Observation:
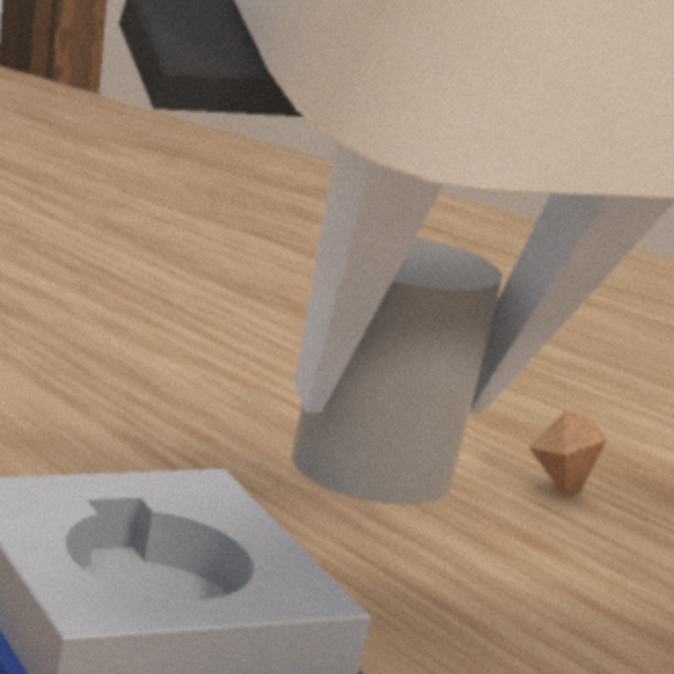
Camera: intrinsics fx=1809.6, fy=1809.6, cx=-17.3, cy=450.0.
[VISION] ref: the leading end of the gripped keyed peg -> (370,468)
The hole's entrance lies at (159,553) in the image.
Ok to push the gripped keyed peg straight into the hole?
Not yet. Twist the gripped keyed peg 4 degrees anticlockwise, as seen from its rear end. Shift the gripped keyed peg 29.0 mm to the left and 30.7 mm nearer to the camera. Then push it straight in.
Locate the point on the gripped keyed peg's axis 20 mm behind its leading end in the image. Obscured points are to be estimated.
(396,352)
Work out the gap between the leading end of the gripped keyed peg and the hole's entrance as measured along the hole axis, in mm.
7.0 mm
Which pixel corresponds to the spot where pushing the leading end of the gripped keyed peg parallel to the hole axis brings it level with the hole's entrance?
(362,508)
